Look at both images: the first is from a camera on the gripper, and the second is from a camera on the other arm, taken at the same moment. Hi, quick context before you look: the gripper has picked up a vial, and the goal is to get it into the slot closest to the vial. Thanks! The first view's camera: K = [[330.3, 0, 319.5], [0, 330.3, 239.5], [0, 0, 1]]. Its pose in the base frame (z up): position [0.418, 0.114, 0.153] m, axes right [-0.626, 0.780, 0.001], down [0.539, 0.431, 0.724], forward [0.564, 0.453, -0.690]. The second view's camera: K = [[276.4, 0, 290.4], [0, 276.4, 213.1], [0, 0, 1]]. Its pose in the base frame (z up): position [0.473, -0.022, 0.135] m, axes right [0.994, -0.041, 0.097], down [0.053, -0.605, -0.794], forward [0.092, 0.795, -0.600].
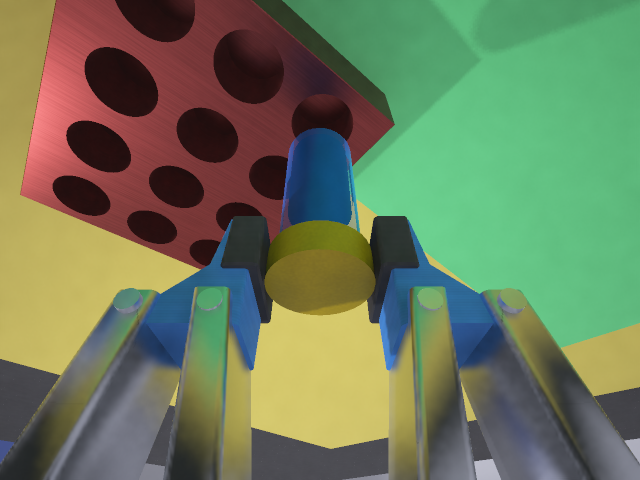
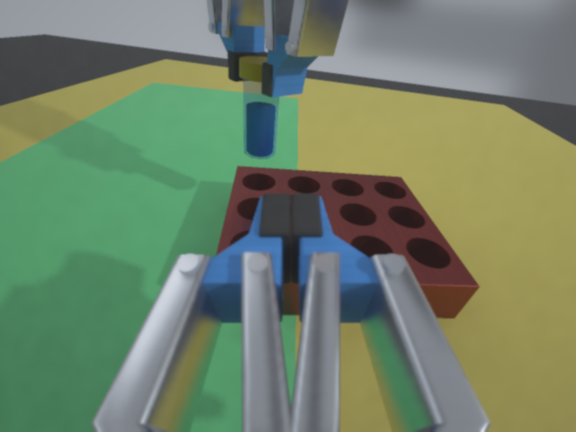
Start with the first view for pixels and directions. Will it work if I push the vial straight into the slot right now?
Yes. It's lined up and straight, so push it straight in.
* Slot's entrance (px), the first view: [322, 125]
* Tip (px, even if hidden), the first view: [319, 155]
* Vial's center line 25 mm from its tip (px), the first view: [319, 201]
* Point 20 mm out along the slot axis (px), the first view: [322, 152]
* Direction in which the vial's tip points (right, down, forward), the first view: [0.00, -0.72, 0.69]
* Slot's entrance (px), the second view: [258, 181]
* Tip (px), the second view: [259, 152]
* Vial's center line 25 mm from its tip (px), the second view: [260, 115]
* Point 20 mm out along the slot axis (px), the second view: [259, 156]
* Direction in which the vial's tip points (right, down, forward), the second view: [-0.10, 0.79, 0.60]
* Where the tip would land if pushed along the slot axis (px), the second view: [258, 182]
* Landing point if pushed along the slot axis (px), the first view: [319, 122]
